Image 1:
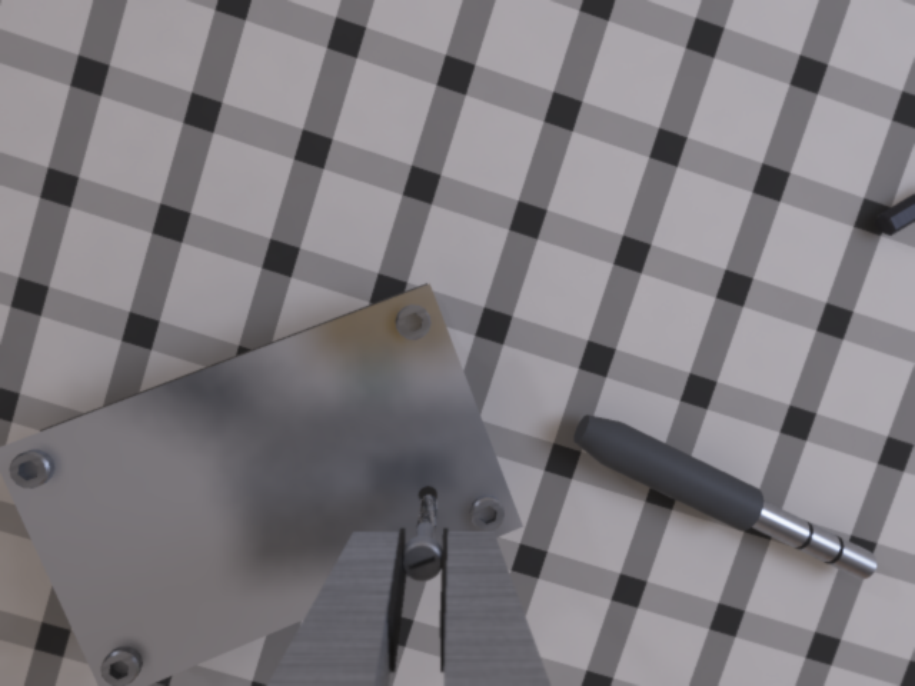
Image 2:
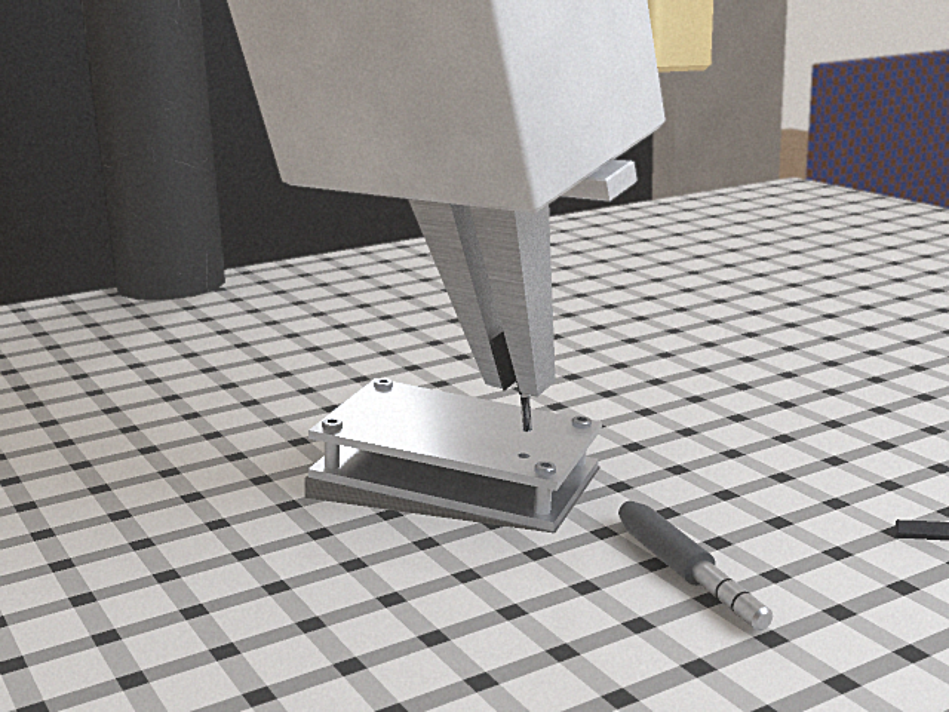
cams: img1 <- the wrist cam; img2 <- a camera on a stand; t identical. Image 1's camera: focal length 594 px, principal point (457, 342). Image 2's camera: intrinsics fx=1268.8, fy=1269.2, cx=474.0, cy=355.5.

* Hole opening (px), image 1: (427, 495)
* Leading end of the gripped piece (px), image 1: (429, 502)
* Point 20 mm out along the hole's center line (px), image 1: (435, 534)
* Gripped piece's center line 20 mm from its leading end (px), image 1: (422, 557)
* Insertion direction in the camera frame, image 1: [-0.11, -0.04, 0.99]
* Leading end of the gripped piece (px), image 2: (527, 430)
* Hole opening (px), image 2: (523, 455)
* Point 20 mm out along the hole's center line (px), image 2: (528, 395)
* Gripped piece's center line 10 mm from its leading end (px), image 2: (525, 399)
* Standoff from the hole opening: 8.1 mm
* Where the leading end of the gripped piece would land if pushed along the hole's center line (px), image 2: (525, 454)
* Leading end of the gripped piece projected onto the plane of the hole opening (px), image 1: (426, 489)

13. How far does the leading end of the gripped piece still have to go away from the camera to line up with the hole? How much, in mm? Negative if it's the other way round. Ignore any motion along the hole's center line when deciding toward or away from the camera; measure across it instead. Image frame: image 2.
-1.1

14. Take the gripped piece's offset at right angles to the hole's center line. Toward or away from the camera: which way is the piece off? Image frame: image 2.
Away from the camera

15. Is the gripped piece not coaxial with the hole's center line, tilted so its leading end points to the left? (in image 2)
No

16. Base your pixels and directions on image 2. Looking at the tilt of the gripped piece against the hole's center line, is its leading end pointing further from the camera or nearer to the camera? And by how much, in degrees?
Nearer, 1°
